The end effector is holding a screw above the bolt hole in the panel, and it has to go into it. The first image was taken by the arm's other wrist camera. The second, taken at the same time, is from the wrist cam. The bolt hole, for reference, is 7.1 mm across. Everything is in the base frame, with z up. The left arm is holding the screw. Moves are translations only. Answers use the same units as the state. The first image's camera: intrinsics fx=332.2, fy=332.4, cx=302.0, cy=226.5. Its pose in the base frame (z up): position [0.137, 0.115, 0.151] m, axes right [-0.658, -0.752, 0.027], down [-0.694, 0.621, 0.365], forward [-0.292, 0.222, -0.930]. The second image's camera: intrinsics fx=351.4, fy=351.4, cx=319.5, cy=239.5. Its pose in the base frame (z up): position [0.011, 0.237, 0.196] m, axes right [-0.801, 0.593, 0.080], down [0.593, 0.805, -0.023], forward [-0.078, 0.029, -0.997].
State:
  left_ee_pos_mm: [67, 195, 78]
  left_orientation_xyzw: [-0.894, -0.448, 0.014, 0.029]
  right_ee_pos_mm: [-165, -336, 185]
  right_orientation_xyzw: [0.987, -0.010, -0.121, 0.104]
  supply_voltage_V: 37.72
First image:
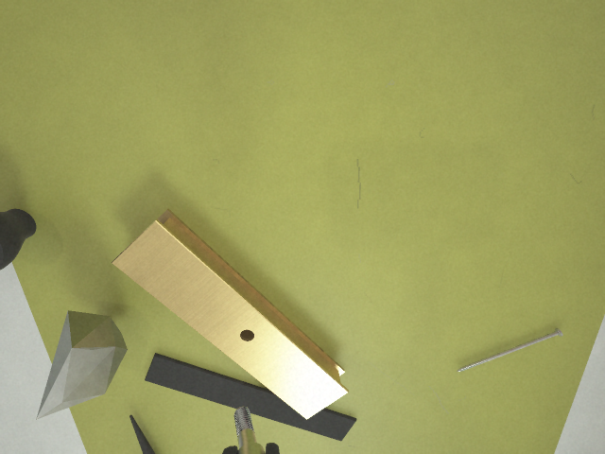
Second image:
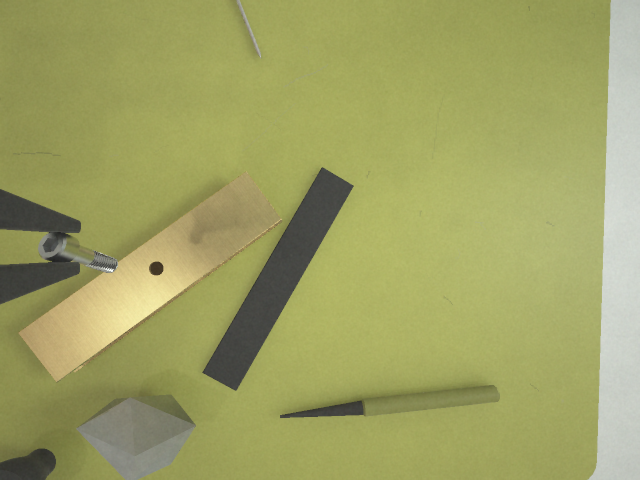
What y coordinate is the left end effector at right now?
195
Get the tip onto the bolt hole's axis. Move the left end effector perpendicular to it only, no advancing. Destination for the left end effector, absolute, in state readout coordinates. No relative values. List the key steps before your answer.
Now at [67, 195, 78]
Move by [2, 3, 0]
x: 67 + 2 = 69
y: 195 + 3 = 198
z: 78 + 0 = 78
Final answer: [69, 198, 78]
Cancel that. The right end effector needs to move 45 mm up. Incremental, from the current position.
[0, 0, 45]
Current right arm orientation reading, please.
[0.987, -0.010, -0.121, 0.104]
